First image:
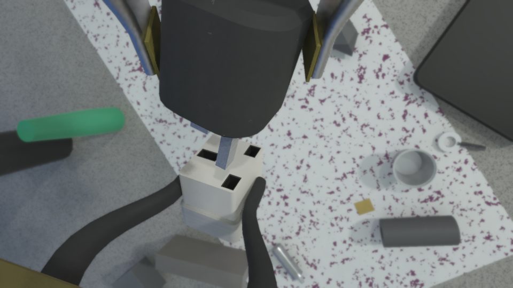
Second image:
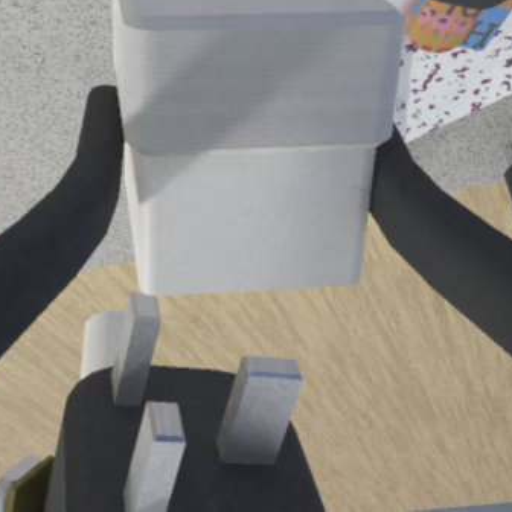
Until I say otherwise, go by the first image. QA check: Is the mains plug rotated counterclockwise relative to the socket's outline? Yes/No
No

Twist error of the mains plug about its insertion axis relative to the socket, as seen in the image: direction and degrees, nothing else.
clockwise 2°

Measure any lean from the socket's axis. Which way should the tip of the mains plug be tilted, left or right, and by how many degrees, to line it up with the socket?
Right, 11 degrees

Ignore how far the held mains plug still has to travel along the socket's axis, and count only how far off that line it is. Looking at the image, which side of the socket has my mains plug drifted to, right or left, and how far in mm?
Left, 2.0 mm

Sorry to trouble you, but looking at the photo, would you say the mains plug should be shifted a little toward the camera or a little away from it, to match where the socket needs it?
away

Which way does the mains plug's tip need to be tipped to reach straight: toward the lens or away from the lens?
Toward the lens, by 4°.

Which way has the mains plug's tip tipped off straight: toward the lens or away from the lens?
Away from the lens, by 4°.
